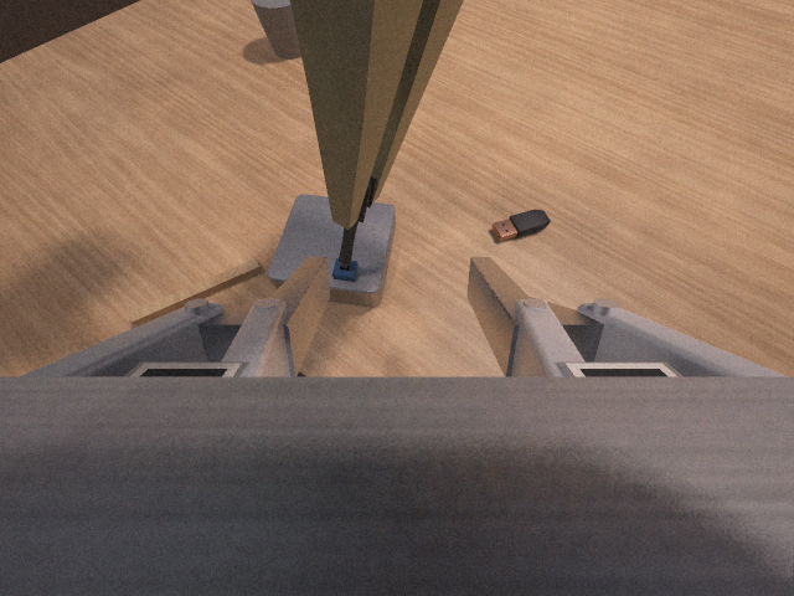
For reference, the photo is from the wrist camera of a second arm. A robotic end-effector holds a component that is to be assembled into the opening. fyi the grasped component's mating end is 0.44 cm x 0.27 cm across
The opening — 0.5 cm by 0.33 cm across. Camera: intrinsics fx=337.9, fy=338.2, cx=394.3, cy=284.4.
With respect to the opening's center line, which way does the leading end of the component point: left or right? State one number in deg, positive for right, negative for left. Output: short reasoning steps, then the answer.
Leading end at (344, 265)
20 mm back along its center line: (347, 243)
If it were straight, that would be at (338, 244)
The difference has a component of 9.6 px right
At about 2.05 px/mm, that's 9.6 / 2.05 = 4.7 mm
Its upper end leans asin(4.7 / 20) = 14° that way, so its leading end points left
Answer: -14
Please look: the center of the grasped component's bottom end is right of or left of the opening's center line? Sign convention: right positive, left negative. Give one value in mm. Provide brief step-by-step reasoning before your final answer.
Leading end at (344, 265), opening at (344, 267)
Gap along the axis ≈ 2.0 mm
Pushed straight in, it lands at (344, 267)
Its miss has a component of 0.0 px left
Scale that way ≈ 1.84 px/mm
Offset = 0.0 / 1.84 = 0.0 mm
Answer: 0.0
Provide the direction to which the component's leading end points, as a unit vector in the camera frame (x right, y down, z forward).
[-0.22, 0.51, 0.83]
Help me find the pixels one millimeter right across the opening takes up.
1.8
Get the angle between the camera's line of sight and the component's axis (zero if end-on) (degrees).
34 degrees
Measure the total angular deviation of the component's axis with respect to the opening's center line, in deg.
14 degrees
